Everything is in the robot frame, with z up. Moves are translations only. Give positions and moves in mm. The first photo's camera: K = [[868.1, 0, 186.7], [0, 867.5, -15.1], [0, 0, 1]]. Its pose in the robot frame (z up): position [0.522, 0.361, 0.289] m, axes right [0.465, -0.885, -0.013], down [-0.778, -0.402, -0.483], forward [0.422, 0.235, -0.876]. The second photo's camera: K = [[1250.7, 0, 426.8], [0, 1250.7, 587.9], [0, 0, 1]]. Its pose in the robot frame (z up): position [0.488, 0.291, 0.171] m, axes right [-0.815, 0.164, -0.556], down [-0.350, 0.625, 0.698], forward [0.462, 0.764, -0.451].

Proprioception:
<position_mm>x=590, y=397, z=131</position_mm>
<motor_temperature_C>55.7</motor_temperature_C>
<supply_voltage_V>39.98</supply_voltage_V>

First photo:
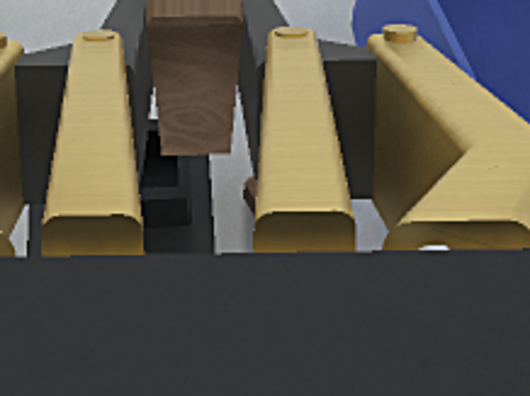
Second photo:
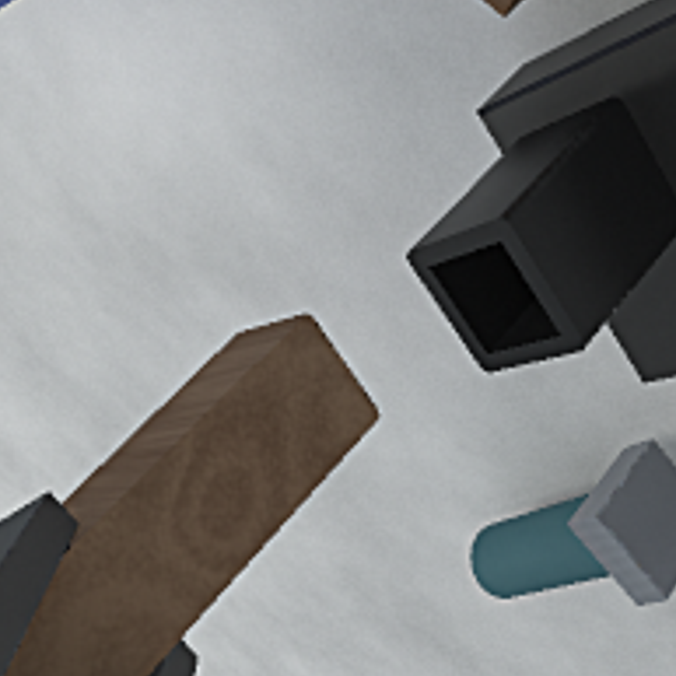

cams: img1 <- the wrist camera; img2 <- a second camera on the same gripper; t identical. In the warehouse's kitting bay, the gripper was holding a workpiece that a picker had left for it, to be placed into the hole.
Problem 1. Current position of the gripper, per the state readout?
x=590, y=397, z=131
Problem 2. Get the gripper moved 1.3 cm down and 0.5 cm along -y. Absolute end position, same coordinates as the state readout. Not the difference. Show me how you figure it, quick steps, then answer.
Now at x=590, y=397, z=131
Move by x=0, y=-5, z=-13
x: 590 + 0 = 590
y: 397 - 5 = 392
z: 131 - 13 = 118
Answer: x=590, y=392, z=118
